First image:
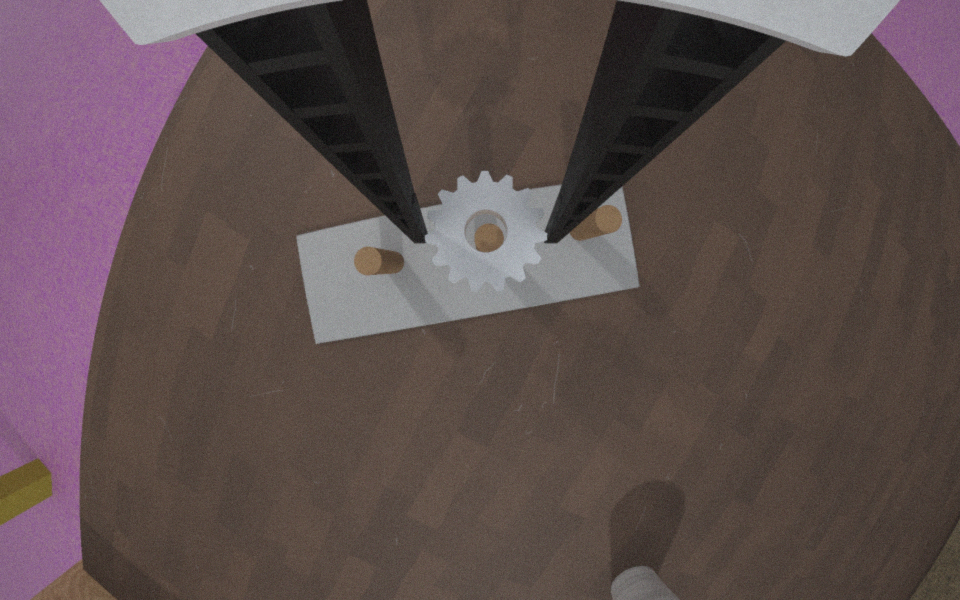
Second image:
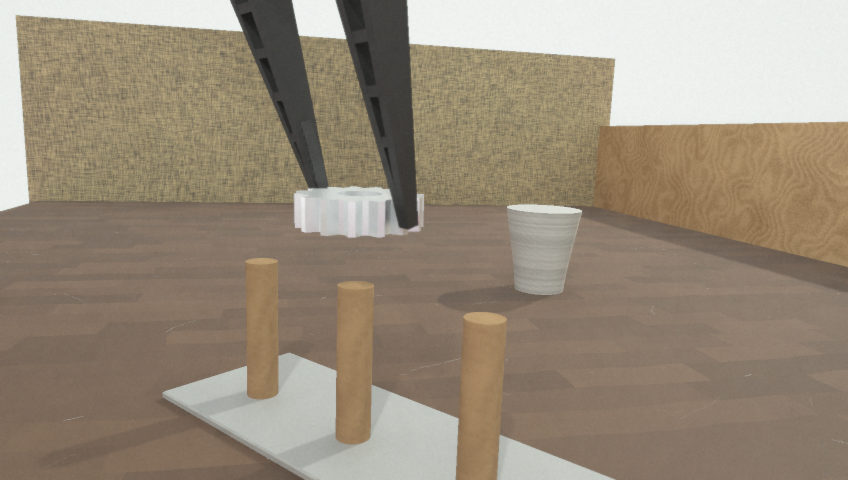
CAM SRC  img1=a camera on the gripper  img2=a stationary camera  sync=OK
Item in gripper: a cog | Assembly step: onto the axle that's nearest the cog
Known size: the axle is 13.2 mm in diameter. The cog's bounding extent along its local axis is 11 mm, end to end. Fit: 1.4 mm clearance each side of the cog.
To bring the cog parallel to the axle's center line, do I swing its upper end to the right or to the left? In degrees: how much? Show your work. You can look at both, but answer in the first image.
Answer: Lower end at (485, 234)
10 mm back along its center line: (485, 231)
If it were straight, that would be at (486, 231)
The difference has a component of 0.3 px to the left
At about 2.71 px/mm, that's 0.3 / 2.71 = 0.1 mm
Its upper end leans asin(0.1 / 10) = 1° that way, so its lower end points to the right
Final answer: right, 1°
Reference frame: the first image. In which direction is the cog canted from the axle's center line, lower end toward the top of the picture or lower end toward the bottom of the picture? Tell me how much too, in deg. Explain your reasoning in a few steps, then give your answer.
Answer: Lower end at (485, 234)
10 mm back along its center line: (485, 231)
If it were straight, that would be at (486, 231)
The difference has a component of 0.6 px toward the top of the picture
At about 2.68 px/mm, that's 0.6 / 2.68 = 0.2 mm
Its upper end leans asin(0.2 / 10) = 1° that way, so its lower end points toward the bottom of the picture
Final answer: down, 1°
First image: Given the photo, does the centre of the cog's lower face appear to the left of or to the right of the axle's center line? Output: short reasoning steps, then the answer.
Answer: Lower end at (485, 234), axle at (489, 238)
Gap along the axis ≈ 22.0 mm
Pushed straight on, it lands at (485, 237)
Its miss has a component of 3.9 px to the left
Scale that way ≈ 2.25 px/mm
Offset = 3.9 / 2.25 = 1.7 mm
Final answer: left
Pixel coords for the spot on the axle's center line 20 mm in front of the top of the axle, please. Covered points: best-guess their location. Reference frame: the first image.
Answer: (490, 234)
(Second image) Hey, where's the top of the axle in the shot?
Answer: (355, 285)
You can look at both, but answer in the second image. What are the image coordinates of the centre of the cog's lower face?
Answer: (359, 225)
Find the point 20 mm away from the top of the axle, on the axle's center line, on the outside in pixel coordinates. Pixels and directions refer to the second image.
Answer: (356, 230)
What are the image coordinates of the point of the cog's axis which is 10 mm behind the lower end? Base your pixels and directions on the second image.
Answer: (359, 197)
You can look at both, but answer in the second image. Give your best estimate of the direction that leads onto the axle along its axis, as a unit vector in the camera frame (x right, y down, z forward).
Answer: [-0.04, 0.99, 0.17]
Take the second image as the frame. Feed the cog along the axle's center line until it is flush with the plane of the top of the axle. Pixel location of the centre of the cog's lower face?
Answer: (358, 286)
